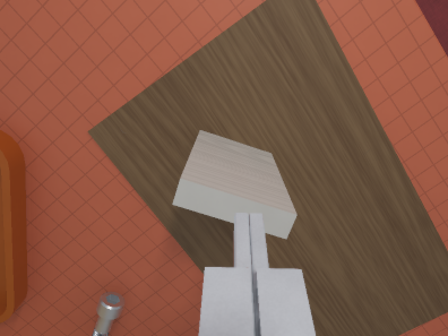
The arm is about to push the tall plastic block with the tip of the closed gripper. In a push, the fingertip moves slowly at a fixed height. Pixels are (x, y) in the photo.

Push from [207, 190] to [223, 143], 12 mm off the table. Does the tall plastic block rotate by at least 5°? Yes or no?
Yes
